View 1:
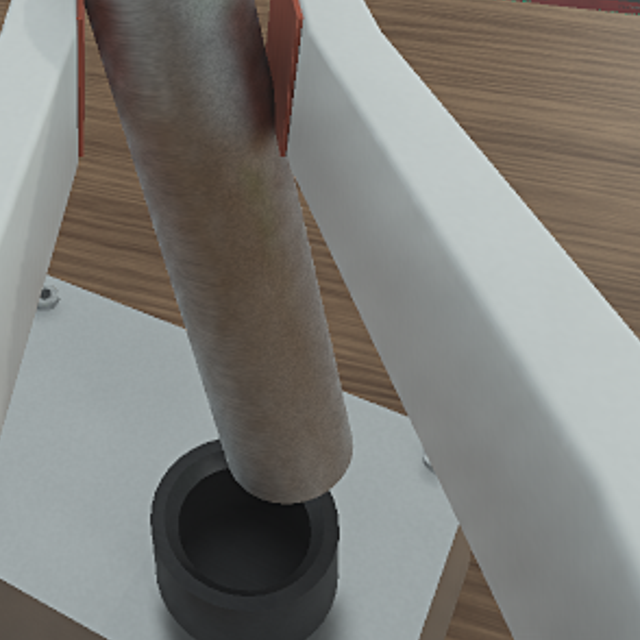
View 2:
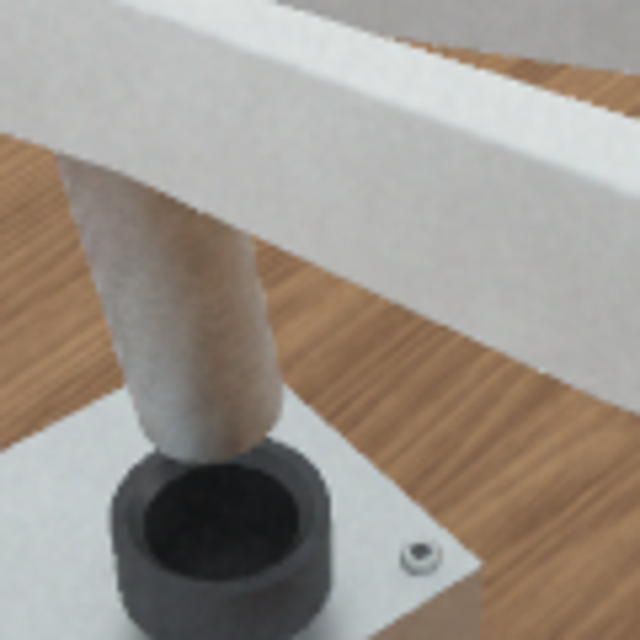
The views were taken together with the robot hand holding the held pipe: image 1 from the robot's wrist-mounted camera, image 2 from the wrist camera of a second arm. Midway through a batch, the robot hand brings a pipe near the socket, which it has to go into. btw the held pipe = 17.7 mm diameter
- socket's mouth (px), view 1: (243, 517)
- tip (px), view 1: (288, 446)
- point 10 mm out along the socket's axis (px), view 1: (241, 474)
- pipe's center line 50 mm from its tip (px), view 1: (215, 172)
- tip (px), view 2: (210, 401)
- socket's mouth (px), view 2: (220, 510)
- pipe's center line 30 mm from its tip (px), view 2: (166, 235)
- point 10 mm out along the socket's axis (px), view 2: (215, 452)
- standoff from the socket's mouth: 11 mm
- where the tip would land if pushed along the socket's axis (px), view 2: (216, 463)
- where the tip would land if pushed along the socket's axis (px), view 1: (289, 492)

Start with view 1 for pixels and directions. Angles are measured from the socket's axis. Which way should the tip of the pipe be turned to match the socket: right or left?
Left

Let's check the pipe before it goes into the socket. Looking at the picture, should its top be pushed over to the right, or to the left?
Right

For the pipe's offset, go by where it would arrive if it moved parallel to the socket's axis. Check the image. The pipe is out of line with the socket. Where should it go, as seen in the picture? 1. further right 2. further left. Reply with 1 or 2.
2

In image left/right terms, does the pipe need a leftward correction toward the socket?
Yes

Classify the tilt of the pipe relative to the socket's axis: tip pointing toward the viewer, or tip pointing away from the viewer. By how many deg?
toward, 1 degree

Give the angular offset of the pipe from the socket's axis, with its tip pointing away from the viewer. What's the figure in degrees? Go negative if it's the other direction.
-1

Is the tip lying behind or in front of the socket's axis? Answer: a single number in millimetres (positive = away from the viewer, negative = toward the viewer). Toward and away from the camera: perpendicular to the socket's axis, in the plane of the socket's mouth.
4
